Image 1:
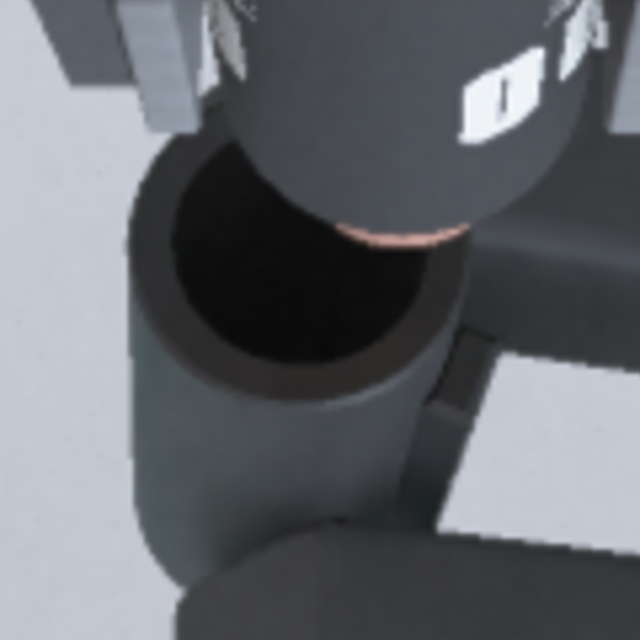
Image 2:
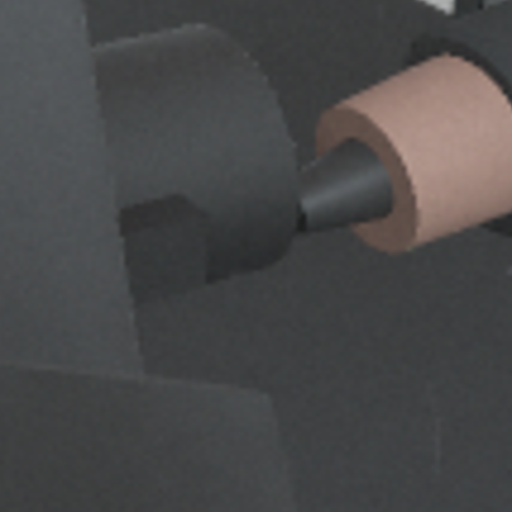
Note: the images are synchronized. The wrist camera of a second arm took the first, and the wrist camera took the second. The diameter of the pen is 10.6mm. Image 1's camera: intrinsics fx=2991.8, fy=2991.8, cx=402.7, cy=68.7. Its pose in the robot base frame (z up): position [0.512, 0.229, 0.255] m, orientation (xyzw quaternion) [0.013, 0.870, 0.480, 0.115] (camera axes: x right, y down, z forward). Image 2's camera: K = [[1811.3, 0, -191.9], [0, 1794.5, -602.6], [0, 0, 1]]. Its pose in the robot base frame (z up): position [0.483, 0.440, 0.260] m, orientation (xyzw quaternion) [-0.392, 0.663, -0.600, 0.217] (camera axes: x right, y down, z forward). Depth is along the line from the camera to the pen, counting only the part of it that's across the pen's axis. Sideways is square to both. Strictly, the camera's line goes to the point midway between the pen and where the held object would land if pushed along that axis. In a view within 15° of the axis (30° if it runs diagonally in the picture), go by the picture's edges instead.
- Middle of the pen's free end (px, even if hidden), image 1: (403, 179)
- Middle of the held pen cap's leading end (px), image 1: (300, 242)
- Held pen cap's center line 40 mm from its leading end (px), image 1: (268, 476)
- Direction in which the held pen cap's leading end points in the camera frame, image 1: [0.08, -0.38, -0.92]
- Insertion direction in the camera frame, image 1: [0.00, -0.32, -0.95]
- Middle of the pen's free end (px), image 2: (290, 210)
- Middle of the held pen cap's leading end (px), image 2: (228, 143)
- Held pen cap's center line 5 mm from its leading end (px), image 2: (164, 159)
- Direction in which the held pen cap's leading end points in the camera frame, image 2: [0.92, -0.04, 0.40]
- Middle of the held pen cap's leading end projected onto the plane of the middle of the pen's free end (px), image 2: (252, 133)
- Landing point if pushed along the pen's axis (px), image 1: (298, 229)
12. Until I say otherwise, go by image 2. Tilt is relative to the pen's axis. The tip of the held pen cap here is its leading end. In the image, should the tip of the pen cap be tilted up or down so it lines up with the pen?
up
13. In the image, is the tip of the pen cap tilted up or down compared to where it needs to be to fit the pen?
down
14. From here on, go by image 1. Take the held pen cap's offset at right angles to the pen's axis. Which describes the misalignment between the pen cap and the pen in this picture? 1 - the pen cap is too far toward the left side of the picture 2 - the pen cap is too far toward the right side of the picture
1
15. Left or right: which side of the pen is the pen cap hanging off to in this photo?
left
